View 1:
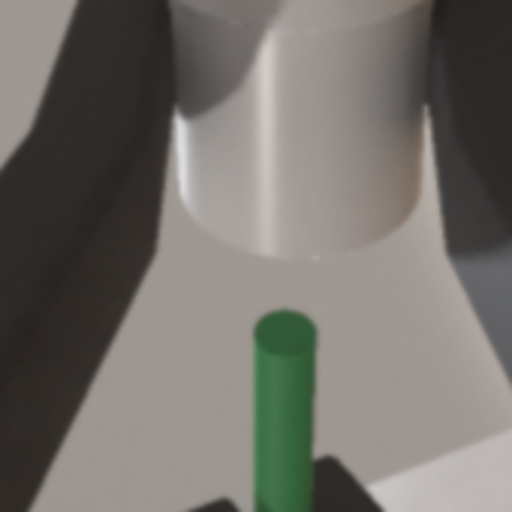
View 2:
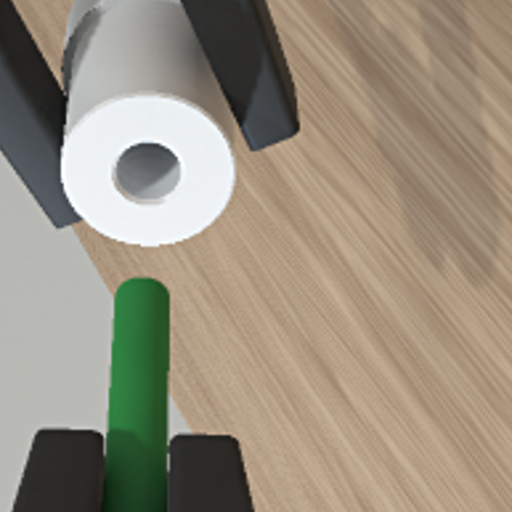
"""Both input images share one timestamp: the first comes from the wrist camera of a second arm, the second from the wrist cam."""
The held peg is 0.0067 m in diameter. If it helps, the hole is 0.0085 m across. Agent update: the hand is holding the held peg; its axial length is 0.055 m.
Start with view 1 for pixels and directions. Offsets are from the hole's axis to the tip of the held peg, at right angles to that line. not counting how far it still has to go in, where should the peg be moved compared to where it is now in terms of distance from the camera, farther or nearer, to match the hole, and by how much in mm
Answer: nearer, 2.8 mm

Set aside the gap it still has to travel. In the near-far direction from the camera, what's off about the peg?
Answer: It's too far from the camera.
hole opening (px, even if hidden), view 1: (301,181)
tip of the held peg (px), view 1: (285,330)
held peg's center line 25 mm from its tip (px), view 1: (282,489)
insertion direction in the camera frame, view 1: [0.00, -0.85, -0.53]
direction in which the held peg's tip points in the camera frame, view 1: [0.02, -0.83, -0.55]
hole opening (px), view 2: (148,173)
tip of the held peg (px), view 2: (142,296)
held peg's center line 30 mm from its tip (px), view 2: (135,480)
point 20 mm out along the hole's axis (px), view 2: (145,266)
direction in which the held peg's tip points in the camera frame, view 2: [0.01, -0.75, 0.66]
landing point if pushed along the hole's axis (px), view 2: (146,195)
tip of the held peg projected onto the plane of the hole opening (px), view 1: (283,162)
